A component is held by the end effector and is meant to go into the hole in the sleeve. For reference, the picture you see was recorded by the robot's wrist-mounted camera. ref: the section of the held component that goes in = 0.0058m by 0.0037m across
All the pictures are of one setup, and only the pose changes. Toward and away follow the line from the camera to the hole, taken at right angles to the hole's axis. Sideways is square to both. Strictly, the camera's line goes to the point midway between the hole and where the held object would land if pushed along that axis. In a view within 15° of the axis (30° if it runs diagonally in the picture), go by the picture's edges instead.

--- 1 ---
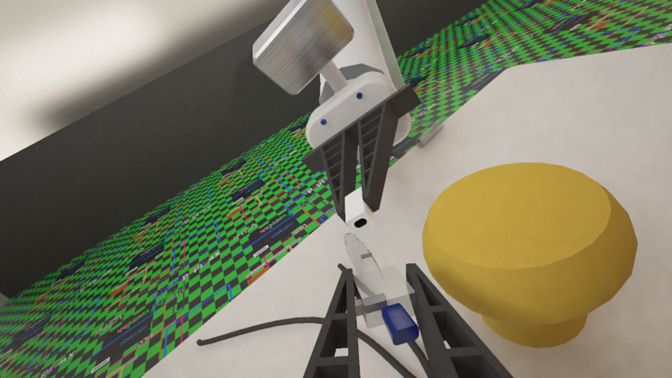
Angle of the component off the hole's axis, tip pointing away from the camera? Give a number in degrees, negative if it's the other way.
10
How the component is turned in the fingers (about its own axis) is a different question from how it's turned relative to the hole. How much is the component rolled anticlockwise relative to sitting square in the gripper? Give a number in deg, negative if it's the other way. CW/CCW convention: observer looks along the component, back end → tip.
1
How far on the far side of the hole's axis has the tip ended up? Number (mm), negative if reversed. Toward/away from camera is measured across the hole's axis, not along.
4.1
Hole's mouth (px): (360, 223)

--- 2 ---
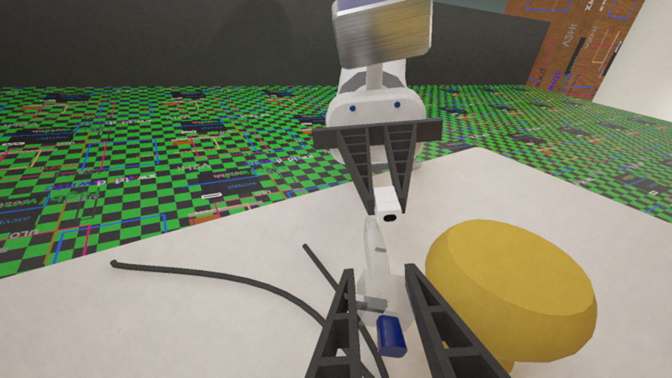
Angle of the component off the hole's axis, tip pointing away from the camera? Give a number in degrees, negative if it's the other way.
-2
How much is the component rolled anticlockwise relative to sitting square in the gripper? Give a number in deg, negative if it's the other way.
-22
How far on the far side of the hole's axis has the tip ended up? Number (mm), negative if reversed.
-6.8
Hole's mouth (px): (389, 218)

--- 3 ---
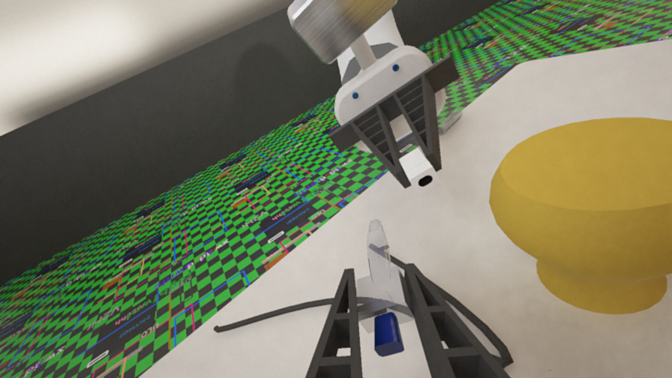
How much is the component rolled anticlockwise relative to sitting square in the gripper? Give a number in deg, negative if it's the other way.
22
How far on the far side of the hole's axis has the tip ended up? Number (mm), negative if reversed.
10.3
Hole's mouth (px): (425, 180)

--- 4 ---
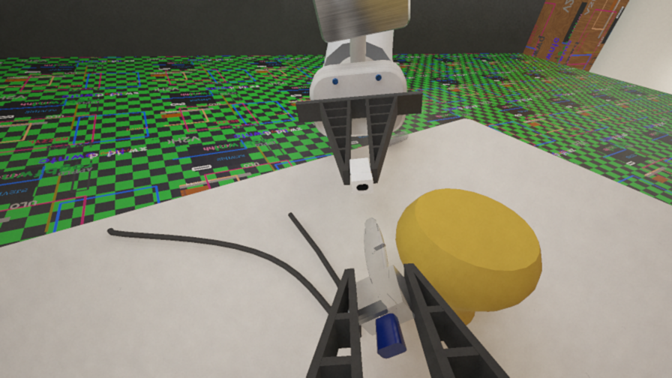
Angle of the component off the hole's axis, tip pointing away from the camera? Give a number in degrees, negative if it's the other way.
4
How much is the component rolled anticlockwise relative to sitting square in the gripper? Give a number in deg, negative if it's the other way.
29
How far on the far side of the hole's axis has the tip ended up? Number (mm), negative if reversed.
0.4
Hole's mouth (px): (362, 187)

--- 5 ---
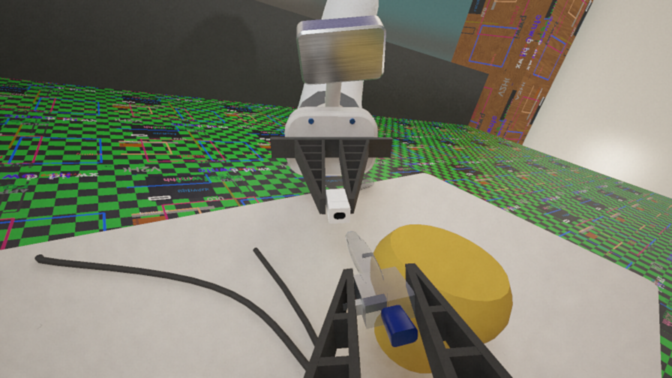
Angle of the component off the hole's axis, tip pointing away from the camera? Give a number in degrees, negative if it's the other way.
4
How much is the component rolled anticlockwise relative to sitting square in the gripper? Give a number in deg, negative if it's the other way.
-1
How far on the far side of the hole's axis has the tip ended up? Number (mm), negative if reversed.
-0.4
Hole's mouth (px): (339, 215)

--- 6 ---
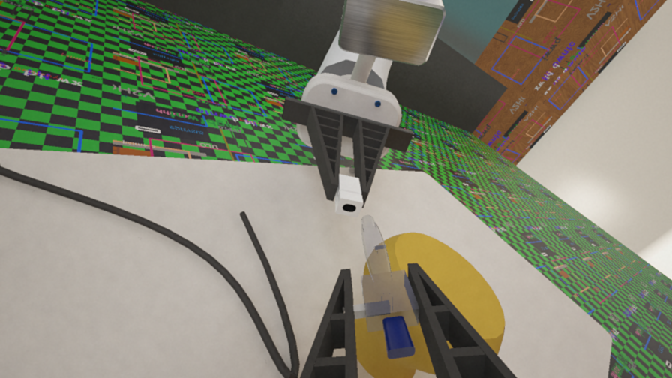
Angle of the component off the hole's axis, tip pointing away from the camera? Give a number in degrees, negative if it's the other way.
-2
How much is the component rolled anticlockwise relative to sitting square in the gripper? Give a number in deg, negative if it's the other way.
0
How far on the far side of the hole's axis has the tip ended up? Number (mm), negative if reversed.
2.4
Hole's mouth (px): (349, 208)

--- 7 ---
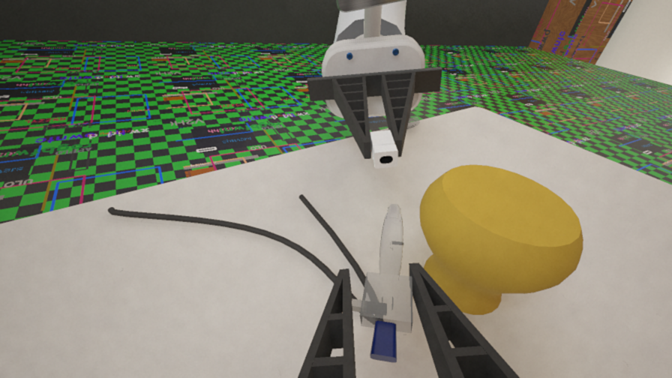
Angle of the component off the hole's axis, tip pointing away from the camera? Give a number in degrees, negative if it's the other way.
-6
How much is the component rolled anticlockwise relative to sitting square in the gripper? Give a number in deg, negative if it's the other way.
1
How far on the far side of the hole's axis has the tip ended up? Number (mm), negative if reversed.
8.7
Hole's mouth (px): (386, 159)

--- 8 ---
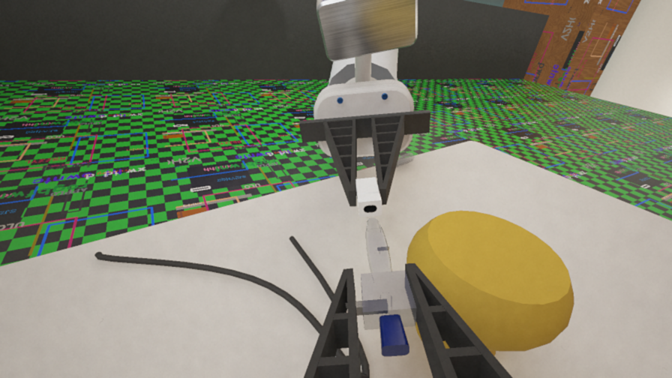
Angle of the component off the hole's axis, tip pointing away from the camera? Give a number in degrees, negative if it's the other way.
0
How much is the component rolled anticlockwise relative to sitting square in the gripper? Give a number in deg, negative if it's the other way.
0
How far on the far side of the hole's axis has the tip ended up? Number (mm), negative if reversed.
0.0
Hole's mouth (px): (370, 208)
